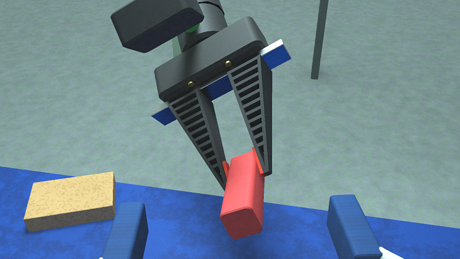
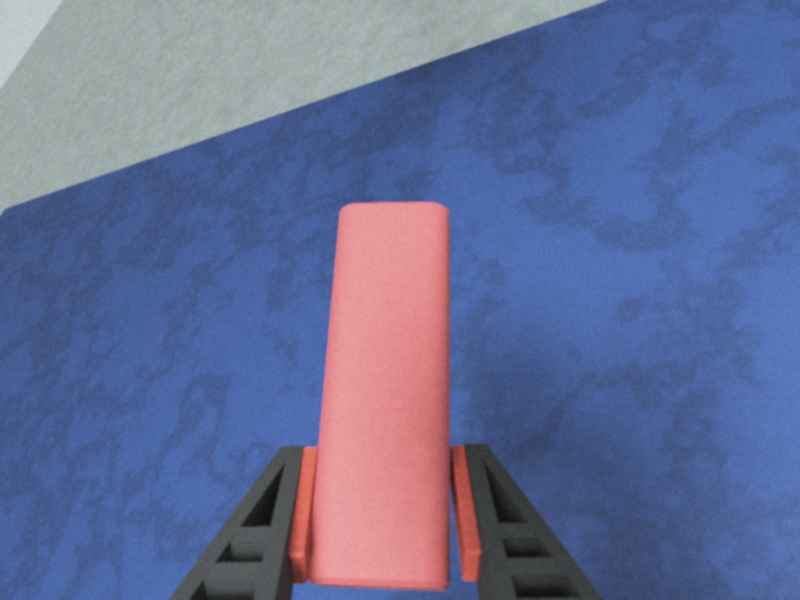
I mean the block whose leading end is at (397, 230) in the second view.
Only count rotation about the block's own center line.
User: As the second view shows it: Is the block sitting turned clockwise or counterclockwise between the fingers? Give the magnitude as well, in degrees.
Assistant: counterclockwise, 5°
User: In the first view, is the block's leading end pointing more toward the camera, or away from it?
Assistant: toward
